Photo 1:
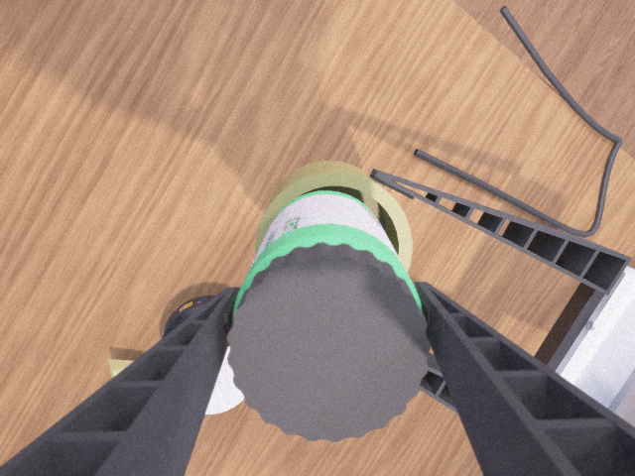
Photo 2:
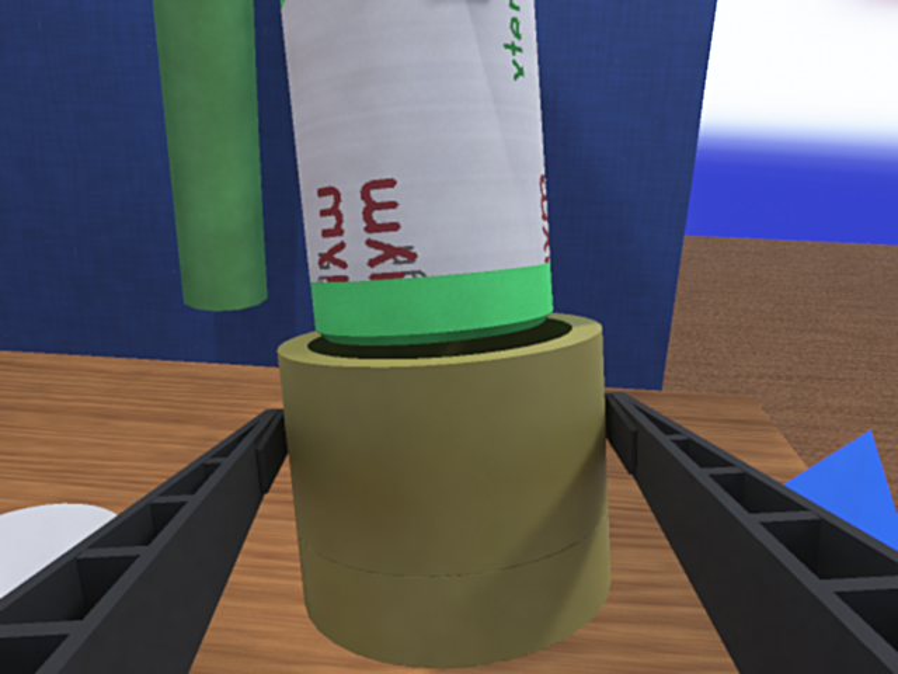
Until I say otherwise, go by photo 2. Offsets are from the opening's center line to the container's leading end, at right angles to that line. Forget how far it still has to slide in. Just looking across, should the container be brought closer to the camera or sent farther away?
closer
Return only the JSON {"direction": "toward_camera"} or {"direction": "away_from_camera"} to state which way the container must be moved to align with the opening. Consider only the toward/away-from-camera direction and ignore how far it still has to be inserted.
{"direction": "toward_camera"}
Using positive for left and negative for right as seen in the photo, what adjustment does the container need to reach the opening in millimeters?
-0.9 mm
